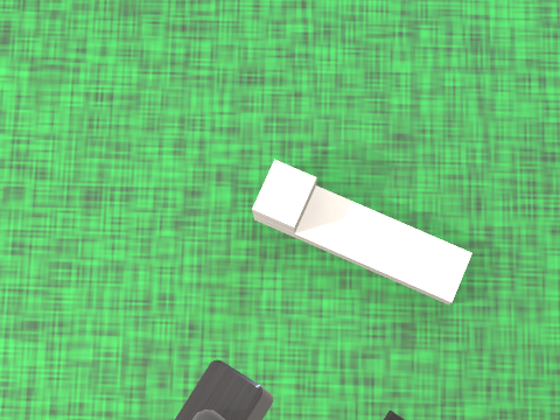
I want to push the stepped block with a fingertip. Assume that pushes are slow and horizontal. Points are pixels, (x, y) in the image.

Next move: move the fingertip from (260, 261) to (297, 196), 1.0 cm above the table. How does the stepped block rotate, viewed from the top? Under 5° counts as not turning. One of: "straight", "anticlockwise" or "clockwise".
clockwise
